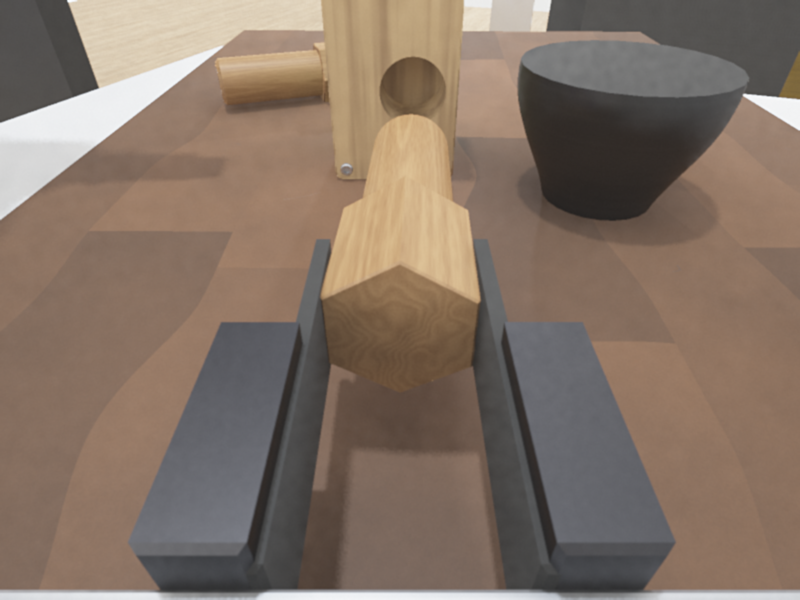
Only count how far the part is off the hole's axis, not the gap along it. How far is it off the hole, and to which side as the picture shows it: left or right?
1.7 mm to the left
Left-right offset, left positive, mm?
1.7 mm
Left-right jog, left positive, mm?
-1.7 mm
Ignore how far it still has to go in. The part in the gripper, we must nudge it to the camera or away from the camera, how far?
To the camera, 7.1 mm.
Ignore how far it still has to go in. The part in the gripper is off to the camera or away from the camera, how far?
Away from the camera, 7.1 mm.
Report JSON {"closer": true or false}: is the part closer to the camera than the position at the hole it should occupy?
{"closer": false}
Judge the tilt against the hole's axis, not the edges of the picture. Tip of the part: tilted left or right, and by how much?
Right by 2°
